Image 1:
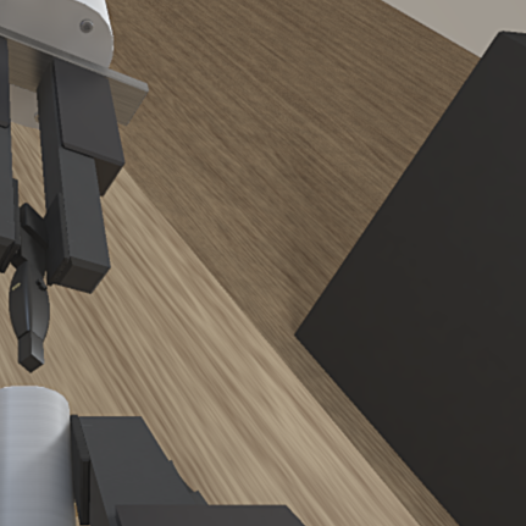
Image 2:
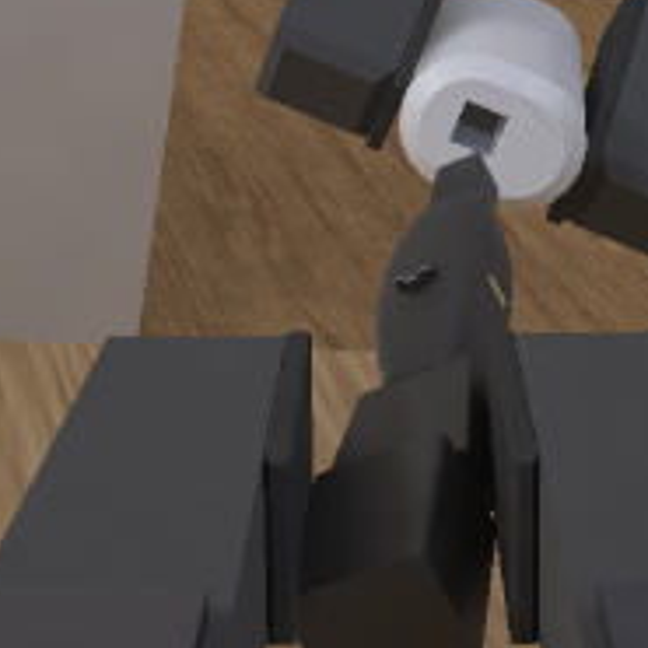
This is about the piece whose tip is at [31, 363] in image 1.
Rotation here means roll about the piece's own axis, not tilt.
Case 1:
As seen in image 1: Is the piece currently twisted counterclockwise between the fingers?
No

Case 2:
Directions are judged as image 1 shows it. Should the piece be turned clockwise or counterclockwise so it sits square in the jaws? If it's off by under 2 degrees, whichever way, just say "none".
Counterclockwise

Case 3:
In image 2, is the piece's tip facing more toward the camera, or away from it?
Away
